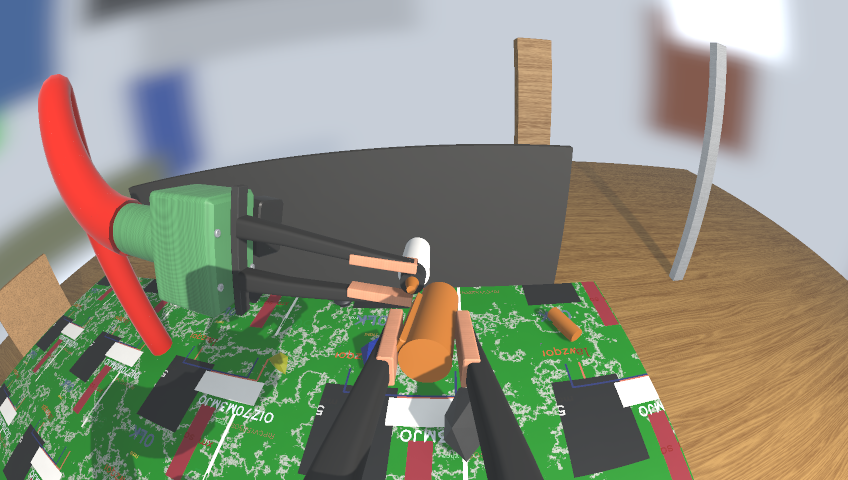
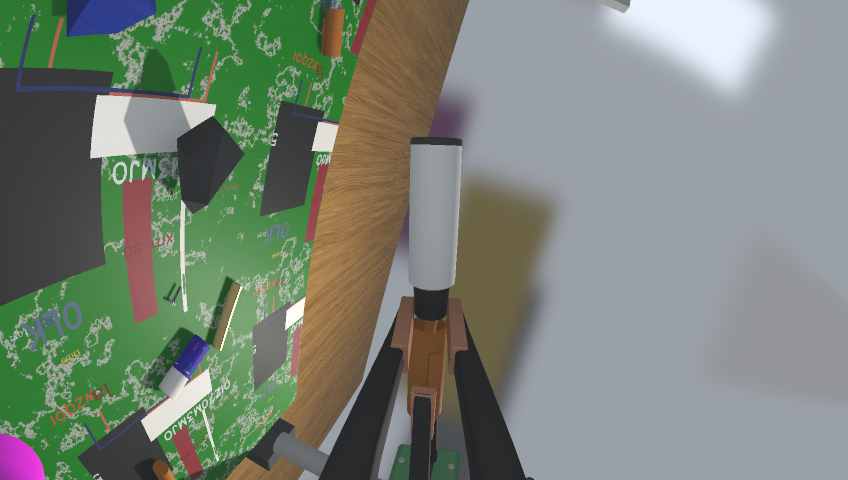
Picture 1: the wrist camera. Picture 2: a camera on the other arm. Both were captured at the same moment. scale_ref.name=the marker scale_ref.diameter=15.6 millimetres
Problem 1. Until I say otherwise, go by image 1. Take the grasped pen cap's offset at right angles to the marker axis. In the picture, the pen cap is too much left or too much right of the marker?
Too much right
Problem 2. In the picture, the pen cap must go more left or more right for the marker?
More left
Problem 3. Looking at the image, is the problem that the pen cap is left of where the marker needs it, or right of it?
It's right of it.
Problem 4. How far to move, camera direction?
2.3 mm toward the camera.
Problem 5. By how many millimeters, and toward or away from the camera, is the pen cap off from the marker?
2.3 mm away from the camera.
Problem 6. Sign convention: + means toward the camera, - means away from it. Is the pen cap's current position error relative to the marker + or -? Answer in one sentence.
The error is -.
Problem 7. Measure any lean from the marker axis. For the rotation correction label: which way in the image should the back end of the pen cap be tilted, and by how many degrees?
Right, 7°
